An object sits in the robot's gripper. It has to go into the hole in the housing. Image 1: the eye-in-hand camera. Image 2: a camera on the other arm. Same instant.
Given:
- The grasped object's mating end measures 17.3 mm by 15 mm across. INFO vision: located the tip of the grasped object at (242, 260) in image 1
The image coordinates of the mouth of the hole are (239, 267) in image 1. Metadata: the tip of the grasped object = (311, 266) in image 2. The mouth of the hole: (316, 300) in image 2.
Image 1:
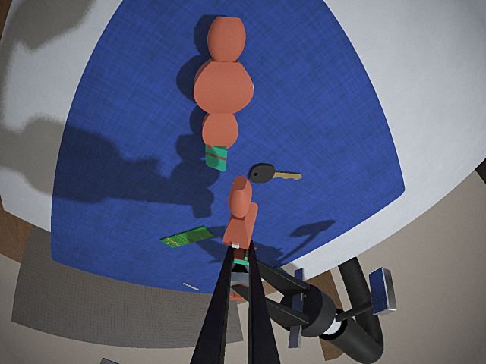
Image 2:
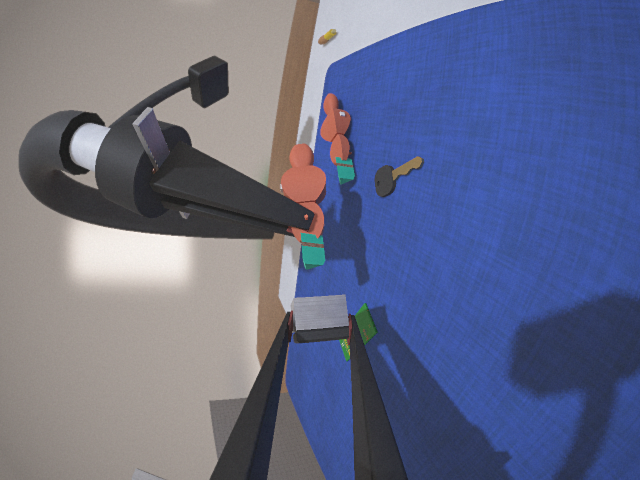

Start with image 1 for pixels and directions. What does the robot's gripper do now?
Tilt the object's rear end 2° to the right, pivoting on its leading end. Roll it 11° anticlockwise, as seen from its rear end. Shift the object 3.2 mm to the left and 1.7 mm further from the camera. Then guide it straight in.
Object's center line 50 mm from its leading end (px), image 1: (241, 235)
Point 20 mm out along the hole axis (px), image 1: (239, 260)
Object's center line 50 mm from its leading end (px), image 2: (305, 203)
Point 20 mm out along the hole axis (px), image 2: (313, 271)
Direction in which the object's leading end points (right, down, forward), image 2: [0.10, 0.91, -0.40]
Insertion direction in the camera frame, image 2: [0.10, 0.93, -0.36]
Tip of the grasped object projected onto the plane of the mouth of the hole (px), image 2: (314, 299)
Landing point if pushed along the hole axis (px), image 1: (242, 269)

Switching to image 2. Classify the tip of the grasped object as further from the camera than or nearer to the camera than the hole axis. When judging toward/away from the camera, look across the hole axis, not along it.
Nearer

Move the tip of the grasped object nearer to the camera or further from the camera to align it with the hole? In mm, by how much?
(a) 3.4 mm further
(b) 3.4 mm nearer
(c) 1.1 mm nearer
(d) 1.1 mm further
a
